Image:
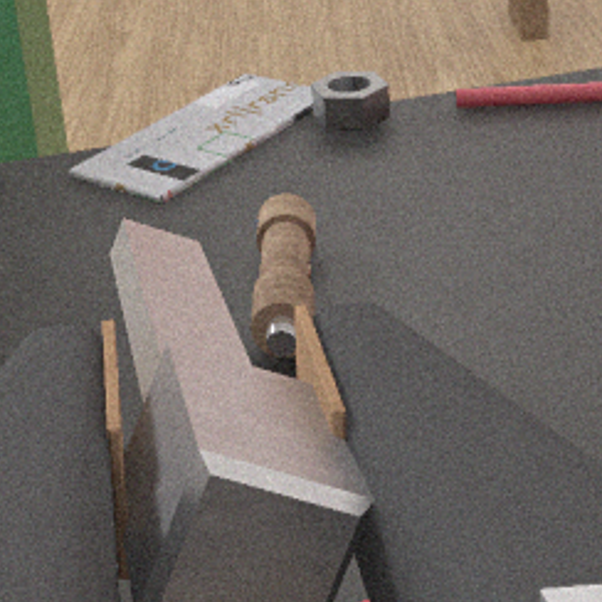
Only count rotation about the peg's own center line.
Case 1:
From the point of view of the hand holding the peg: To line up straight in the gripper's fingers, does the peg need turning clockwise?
no
